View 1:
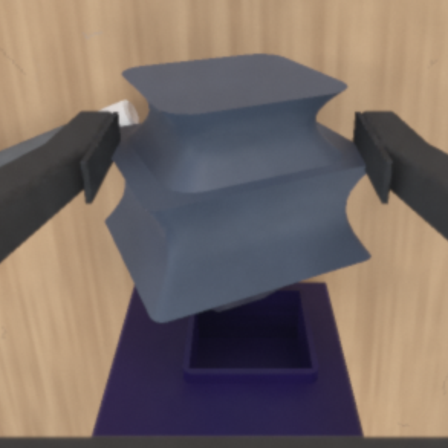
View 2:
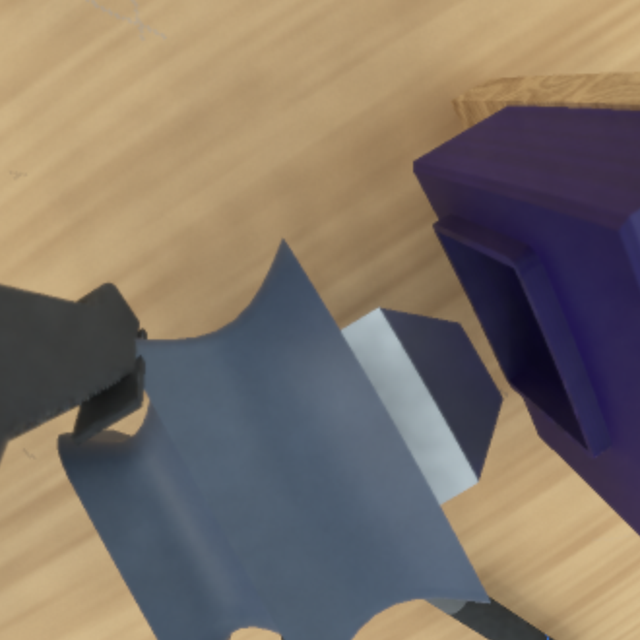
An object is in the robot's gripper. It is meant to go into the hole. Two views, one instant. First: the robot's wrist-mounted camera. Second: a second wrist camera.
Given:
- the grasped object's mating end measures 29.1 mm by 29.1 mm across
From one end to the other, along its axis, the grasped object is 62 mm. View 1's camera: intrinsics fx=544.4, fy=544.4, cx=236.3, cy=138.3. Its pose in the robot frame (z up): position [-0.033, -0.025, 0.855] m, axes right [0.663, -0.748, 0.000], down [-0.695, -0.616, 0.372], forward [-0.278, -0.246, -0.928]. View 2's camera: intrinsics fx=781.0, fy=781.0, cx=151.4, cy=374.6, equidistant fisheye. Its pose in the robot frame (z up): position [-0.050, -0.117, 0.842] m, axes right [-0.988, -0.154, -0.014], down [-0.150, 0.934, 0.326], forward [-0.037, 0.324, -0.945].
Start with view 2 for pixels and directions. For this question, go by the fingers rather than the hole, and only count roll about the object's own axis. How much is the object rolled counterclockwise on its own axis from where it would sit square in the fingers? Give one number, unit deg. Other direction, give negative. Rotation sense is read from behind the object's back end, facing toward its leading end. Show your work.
Across its leading end, its midline runs from (453, 327) to (495, 399)
Square in the fingers, that would run from (458, 328) to (490, 396)
So it's rolled about 25° counterclockwise
So: 25
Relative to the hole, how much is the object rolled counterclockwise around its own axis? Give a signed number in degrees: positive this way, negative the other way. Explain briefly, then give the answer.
Across its leading end, its midline runs from (453, 327) to (495, 399)
Matched to the hole, that would run from (458, 328) to (490, 396)
So it's rolled about 25° counterclockwise
So: 25
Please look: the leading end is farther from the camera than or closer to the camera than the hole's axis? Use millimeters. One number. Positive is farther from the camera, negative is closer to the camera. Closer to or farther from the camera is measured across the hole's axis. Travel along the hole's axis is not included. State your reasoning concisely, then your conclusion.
View 2: leading end at (474, 363), hole at (511, 333)
View 1: leading end at (231, 290), hole at (249, 326)
Let g be the gap along the axis, d the offset away from view 2's camera, and s the offset downward in view 2
s ≈ 0.9 mm
In view 2 it looks 7.6 mm out along the axis: 0.97 g + 0.23 d = 7.6
In view 1 it looks -5.3 mm across the axis (right is positive): -0.48 d - 0.88 s = -5.3
Solving: g = 5.6 mm, d = 9.4 mm
So: 9.4
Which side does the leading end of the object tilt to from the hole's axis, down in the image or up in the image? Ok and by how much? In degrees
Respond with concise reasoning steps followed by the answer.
Leading end at (474, 363)
50 mm back along its center line: (212, 516)
If it were straight, that would be at (212, 516)
The difference has a component of 0.0 px up in the image
At about 5.98 px/mm, that's 0.0 / 5.98 = 0.0 mm
Its back end leans asin(0.0 / 50) = 0° that way
So: 0°
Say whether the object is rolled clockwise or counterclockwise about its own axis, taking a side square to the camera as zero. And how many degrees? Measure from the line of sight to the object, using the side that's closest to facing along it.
2° clockwise
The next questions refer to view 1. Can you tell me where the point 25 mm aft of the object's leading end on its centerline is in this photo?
(230, 212)
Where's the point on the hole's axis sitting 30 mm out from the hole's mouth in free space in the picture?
(250, 230)
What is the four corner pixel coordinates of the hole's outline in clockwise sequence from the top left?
(197, 290), (299, 290), (312, 368), (188, 368)
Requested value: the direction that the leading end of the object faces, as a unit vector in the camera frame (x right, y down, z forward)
[0.00, 0.93, 0.37]
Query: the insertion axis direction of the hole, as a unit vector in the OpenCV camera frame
[0.00, 0.93, 0.37]
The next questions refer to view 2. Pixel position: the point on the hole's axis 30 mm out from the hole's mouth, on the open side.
(343, 435)
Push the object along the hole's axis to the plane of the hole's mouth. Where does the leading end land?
(503, 345)
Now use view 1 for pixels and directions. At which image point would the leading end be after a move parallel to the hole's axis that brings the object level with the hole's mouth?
(231, 306)
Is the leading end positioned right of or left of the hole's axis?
left
